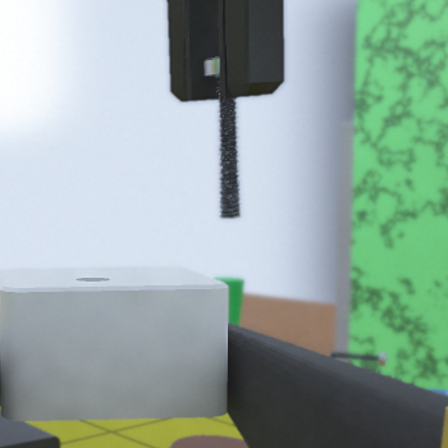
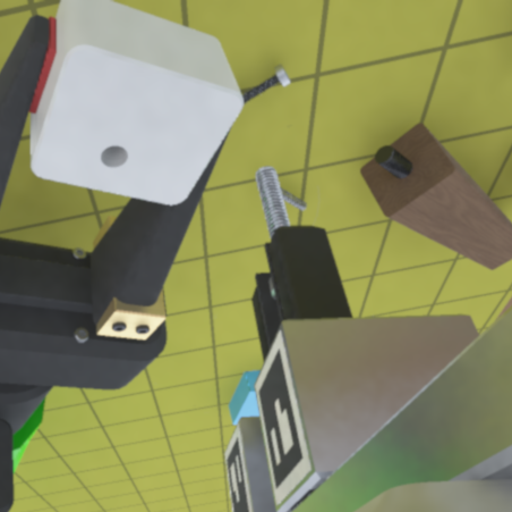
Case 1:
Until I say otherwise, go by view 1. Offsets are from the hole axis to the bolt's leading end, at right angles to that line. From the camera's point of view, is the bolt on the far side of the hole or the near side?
The far side
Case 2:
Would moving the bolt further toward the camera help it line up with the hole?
Yes
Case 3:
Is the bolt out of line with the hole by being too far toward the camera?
No
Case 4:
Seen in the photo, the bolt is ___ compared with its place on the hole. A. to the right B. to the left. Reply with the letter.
A
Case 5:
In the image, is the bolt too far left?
No
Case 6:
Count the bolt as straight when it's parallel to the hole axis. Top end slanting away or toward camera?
toward
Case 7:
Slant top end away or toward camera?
away
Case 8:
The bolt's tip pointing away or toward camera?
away
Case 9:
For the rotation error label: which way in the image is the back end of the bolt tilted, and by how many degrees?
Left, 2°
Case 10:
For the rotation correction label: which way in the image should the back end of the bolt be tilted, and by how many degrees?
Right, 2°
